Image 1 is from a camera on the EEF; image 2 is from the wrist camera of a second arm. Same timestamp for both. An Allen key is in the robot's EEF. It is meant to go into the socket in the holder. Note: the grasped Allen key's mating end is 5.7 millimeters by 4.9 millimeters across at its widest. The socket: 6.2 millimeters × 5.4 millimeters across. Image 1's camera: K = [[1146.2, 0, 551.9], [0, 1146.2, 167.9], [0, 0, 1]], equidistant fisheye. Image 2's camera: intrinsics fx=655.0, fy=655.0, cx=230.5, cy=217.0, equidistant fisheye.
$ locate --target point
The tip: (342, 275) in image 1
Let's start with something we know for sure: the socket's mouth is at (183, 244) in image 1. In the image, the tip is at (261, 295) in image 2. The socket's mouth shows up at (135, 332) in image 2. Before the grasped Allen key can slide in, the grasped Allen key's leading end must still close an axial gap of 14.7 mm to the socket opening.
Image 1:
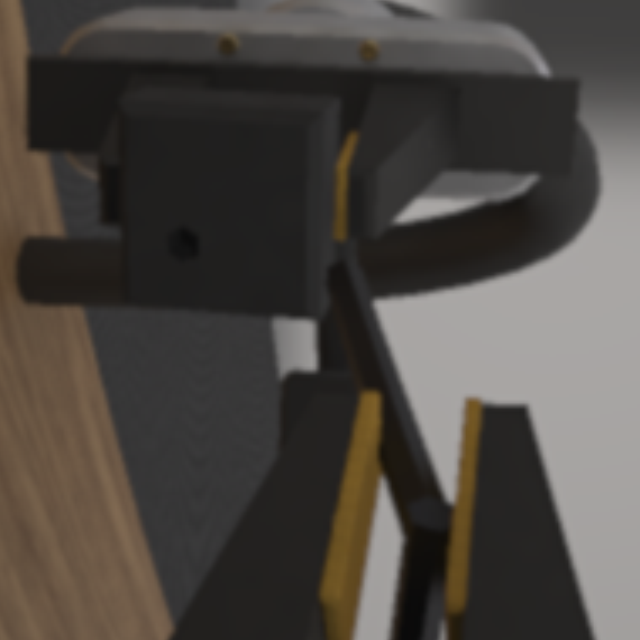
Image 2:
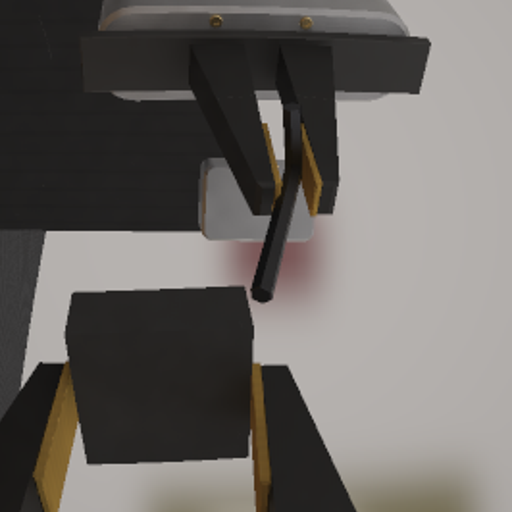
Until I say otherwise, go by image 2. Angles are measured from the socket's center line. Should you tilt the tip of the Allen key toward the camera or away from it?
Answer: toward

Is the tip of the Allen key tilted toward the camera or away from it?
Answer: away

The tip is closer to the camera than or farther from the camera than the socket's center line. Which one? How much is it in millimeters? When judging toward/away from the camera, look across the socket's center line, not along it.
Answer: 4.2 mm farther

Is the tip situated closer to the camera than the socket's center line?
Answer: No

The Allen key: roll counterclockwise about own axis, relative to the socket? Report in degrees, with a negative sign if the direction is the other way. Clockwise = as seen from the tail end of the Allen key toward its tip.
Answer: -5

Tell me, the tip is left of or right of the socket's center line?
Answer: Right

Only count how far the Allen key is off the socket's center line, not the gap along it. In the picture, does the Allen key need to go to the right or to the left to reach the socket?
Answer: It needs to go to the left.
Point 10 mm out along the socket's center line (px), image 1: (164, 263)
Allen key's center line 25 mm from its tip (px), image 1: (372, 366)
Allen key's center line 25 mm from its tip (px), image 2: (277, 232)
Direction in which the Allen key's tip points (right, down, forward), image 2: [-0.21, 0.57, -0.80]
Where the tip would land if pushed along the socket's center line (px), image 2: (271, 333)
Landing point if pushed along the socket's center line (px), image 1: (358, 246)

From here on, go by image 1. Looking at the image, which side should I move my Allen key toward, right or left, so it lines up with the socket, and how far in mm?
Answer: Left, 28.6 mm
